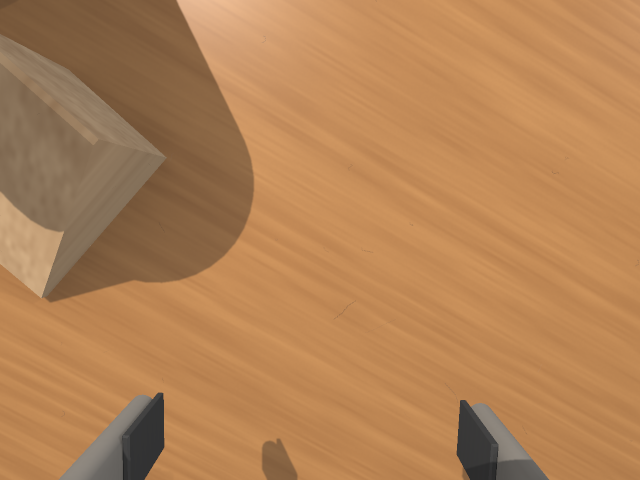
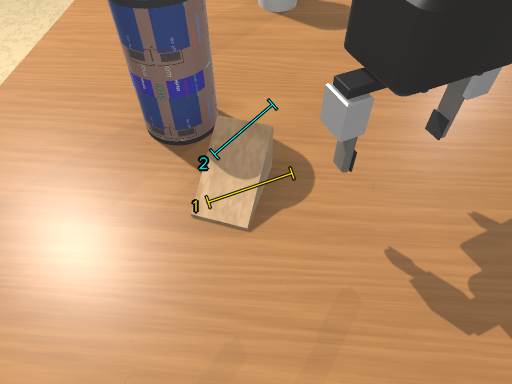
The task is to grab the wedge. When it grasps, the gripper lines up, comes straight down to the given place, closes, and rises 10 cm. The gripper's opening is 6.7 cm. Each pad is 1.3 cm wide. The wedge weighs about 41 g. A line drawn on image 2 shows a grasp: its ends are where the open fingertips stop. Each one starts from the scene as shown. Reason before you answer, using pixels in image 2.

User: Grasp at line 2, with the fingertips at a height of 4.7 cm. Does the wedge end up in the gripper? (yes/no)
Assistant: Open fingertips: (214, 154) and (272, 104)
Way in: clear.
Between the pads: nothing. They close 0.4 cm short of it.
Answer: no

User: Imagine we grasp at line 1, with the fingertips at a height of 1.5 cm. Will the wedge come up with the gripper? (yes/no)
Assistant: Open fingertips: (208, 202) and (292, 173)
Way in: clear.
The fingers overlap it by 1.3 cm from their tips.
They meet a corner or a slope.
That's too steep for friction to hold.
Answer: no
